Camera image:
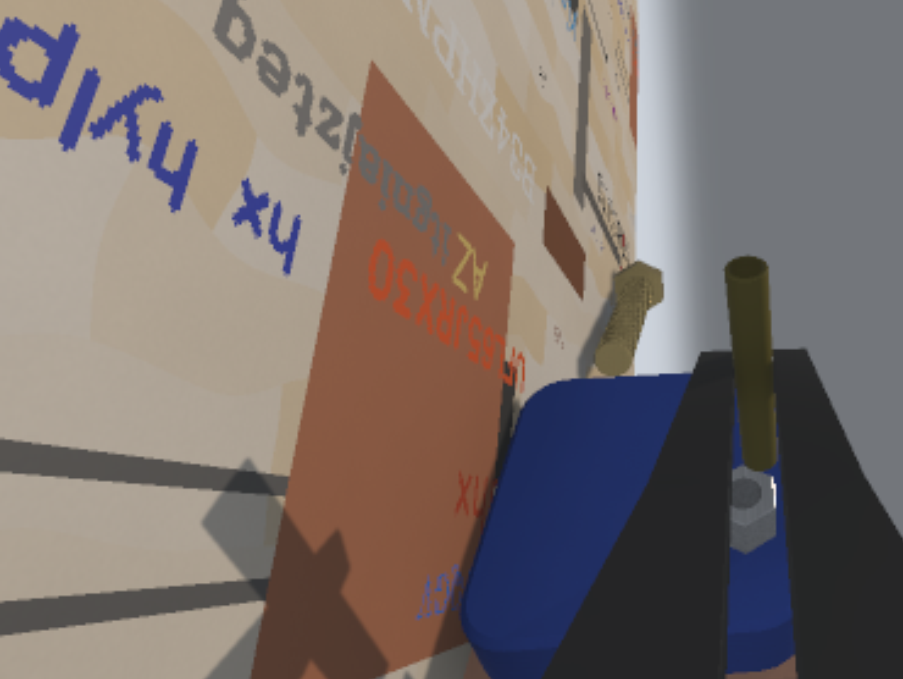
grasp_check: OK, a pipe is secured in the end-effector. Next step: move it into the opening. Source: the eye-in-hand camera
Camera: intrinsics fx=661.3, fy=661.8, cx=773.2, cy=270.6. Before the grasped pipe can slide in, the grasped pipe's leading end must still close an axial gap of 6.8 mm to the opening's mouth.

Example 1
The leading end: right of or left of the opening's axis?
right

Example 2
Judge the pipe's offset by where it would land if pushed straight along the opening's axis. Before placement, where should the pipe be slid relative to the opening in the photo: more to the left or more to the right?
It should be slid more to the left.

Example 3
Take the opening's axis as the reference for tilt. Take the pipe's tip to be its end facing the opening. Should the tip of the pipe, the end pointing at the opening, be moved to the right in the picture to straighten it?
No

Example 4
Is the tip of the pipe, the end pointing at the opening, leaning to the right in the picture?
Yes

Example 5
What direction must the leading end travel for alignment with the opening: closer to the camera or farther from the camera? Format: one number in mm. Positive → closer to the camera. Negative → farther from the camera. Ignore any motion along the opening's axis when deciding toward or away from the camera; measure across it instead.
5

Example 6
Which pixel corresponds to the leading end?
(760, 457)

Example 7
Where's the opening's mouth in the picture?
(743, 493)

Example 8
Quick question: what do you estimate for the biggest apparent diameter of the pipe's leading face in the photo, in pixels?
35 px

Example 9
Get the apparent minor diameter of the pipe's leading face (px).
28 px

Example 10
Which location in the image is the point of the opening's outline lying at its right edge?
(761, 492)

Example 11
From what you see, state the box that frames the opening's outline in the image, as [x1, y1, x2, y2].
[725, 478, 761, 509]

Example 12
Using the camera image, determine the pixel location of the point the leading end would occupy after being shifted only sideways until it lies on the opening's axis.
(742, 474)

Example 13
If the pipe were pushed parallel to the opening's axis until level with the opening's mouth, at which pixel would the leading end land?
(760, 476)

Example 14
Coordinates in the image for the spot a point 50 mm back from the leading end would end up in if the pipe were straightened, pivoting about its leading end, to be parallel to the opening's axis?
(756, 278)

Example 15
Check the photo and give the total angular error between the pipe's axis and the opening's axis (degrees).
2°
